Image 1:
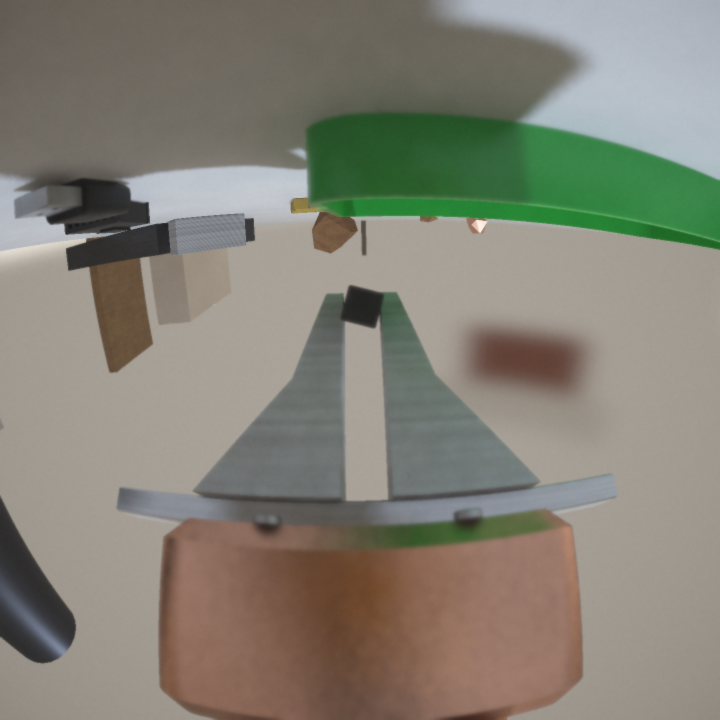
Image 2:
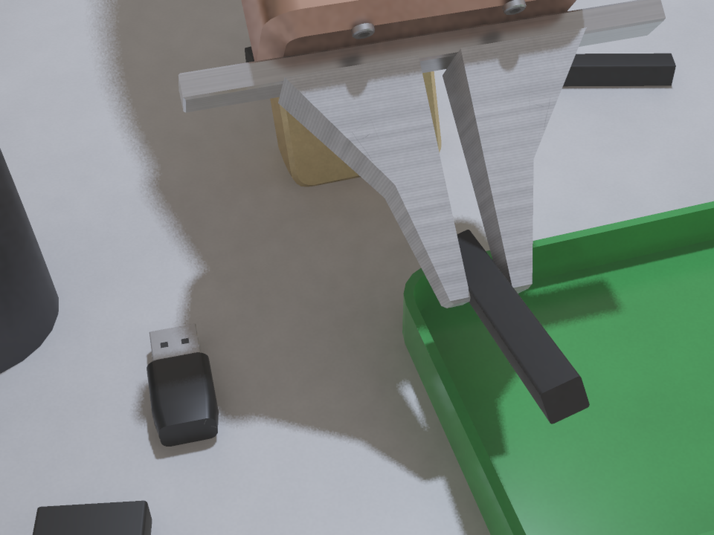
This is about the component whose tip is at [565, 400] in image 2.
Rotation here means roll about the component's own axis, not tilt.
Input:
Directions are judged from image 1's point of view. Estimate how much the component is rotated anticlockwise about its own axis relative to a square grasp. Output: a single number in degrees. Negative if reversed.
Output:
-16
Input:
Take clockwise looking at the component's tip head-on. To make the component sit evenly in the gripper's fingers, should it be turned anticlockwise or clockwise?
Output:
Clockwise
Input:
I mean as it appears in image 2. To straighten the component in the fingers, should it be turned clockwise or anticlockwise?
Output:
Clockwise
